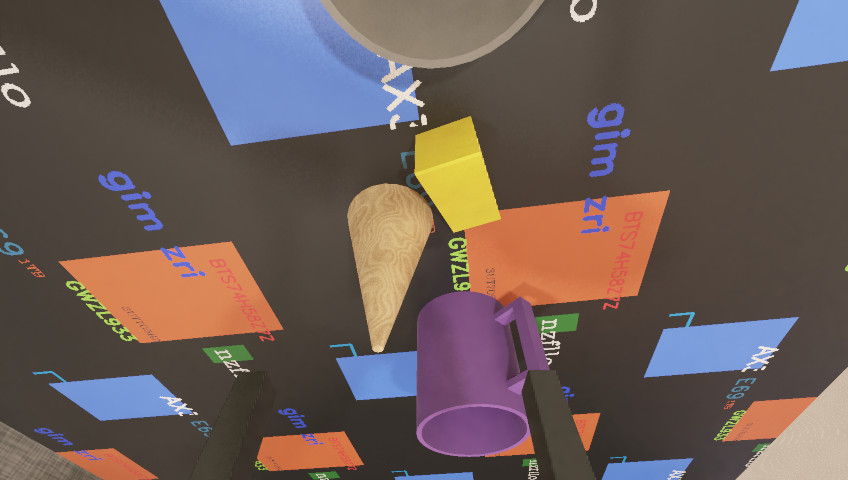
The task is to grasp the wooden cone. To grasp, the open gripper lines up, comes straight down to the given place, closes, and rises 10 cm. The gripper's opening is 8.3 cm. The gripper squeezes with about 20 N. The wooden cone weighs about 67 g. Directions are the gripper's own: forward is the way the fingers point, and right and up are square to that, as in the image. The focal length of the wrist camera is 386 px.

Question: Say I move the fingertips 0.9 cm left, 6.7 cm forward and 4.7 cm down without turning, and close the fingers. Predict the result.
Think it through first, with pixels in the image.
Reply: Open fingertips: (313, 316) and (467, 315)
Their height above the table: 8.5 cm
Way in: clear.
The fingers overlap it by 2.1 cm from their tips.
Width at the pads: 1.7 cm
Once gripped, the pads press on it about 15° from head-on.
Weight: about 67 g
Center of mass: (387, 247), 0.1 cm horizontally from the middle of where it's gripped
The pads can hold that.
Answer: It's held firmly, and lifts cleanly.
